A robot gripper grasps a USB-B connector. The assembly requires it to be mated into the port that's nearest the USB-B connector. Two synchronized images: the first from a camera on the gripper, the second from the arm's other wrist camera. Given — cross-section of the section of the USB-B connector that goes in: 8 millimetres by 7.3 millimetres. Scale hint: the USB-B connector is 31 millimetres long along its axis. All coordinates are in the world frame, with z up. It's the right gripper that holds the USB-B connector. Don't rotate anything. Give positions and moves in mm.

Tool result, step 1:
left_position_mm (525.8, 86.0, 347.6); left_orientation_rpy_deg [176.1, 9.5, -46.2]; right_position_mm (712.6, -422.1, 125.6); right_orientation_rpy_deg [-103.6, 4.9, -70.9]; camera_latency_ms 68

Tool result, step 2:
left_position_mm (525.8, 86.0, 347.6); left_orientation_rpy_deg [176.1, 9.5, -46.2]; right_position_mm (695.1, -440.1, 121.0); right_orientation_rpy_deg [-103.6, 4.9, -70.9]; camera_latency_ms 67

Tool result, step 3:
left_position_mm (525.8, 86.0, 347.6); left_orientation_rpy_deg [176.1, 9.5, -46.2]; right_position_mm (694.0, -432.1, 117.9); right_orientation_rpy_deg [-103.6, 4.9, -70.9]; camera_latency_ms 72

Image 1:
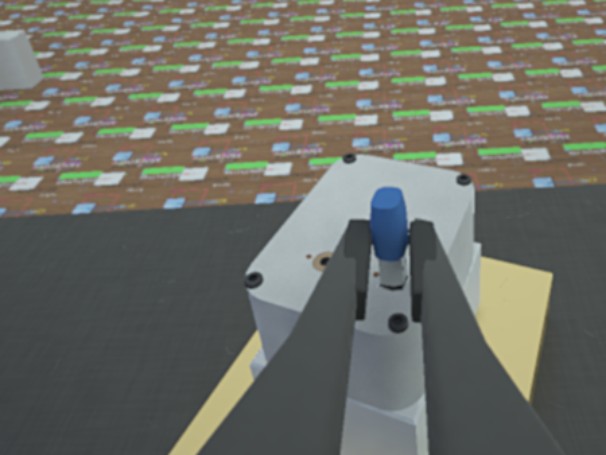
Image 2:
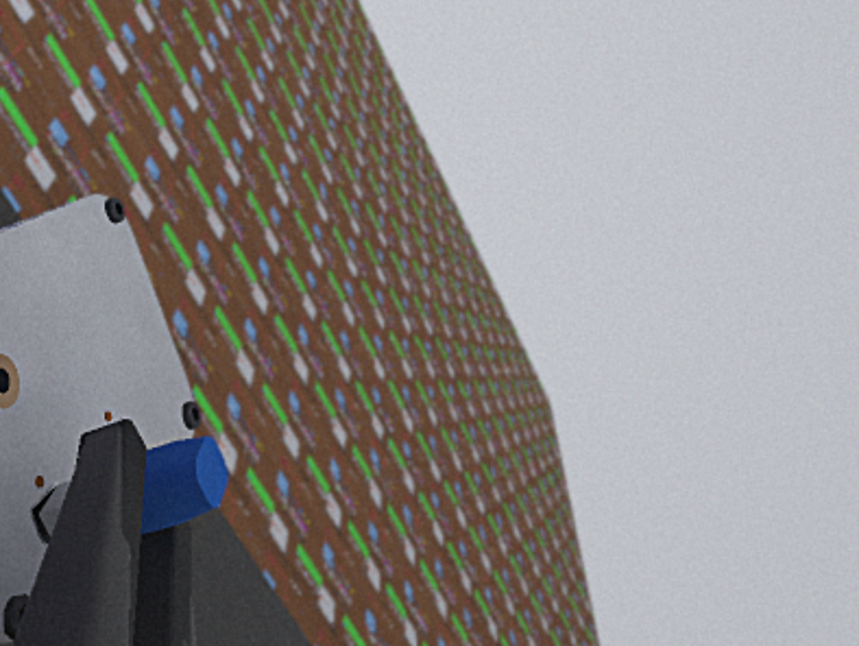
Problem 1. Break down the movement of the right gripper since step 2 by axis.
(-1.1, 8.0, -3.1)
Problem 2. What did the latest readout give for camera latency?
72 ms
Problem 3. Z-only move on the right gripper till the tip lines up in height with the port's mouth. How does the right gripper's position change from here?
(0.0, 0.0, -1.0)
